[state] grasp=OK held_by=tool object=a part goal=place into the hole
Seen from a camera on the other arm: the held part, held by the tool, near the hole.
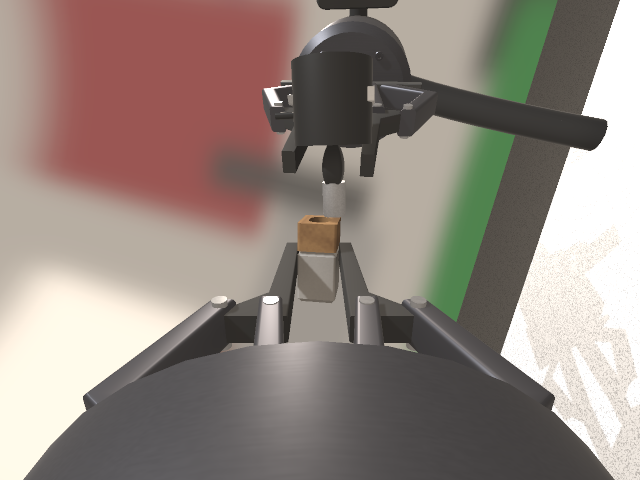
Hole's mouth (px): (320, 219)
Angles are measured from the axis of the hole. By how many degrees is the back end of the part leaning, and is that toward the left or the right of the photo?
3°, toward the left.
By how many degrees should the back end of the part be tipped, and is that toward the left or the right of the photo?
3°, toward the right.
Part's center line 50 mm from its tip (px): (332, 86)
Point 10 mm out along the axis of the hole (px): (320, 196)
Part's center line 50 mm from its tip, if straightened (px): (338, 87)
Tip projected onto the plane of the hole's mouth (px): (334, 220)
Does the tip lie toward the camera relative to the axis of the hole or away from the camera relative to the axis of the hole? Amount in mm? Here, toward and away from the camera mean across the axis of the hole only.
Can't tell exactly from this view: probably between 4.0 mm toward and 6.0 mm away. A closer look or another angle would help.
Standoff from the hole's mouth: 2.6 mm
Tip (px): (334, 214)
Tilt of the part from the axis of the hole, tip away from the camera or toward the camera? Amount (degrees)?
Away, 2°
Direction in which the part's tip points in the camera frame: [0.03, 0.96, 0.27]
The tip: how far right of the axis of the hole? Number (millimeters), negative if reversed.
6.0
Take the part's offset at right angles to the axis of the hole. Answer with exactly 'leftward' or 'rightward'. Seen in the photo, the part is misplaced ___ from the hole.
rightward
